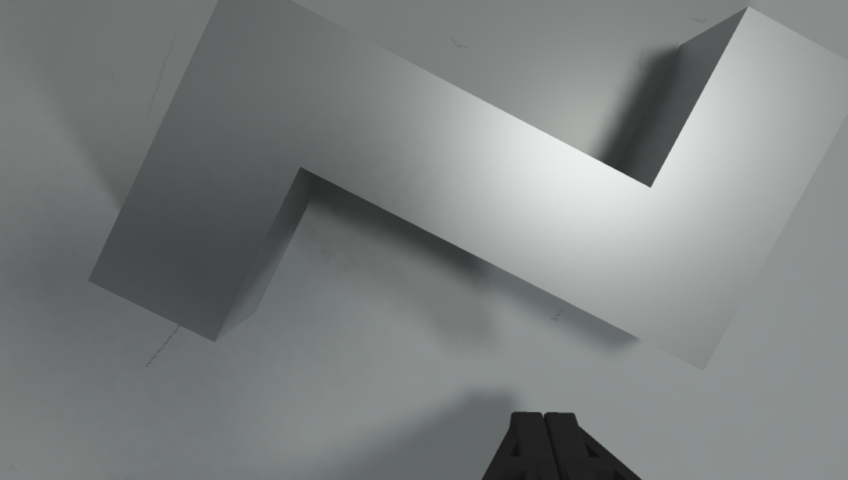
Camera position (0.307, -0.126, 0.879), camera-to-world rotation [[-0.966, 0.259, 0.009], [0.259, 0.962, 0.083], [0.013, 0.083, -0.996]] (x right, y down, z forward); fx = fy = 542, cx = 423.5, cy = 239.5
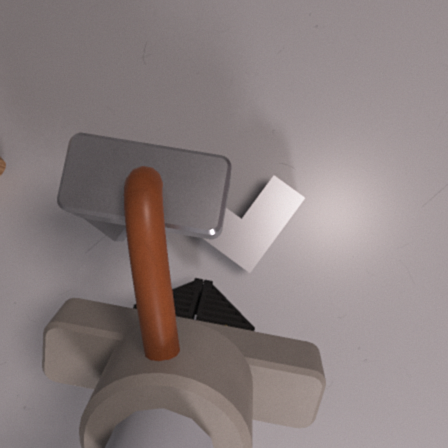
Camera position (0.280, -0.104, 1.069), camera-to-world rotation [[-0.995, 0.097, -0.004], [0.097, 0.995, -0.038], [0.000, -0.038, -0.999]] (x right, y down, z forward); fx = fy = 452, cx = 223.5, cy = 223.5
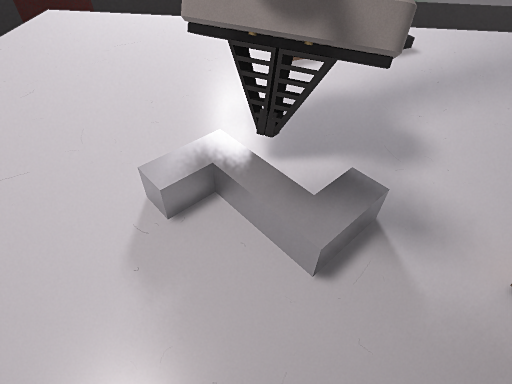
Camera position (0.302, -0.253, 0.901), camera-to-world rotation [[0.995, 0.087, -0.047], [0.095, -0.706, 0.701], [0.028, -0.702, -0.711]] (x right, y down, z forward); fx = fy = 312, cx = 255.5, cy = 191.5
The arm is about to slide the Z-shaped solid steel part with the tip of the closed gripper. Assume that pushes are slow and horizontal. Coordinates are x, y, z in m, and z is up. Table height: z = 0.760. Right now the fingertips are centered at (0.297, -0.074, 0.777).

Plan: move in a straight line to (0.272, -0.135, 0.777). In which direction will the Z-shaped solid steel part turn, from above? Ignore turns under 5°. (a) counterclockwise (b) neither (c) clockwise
a

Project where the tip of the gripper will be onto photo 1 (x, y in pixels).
(589, 97)
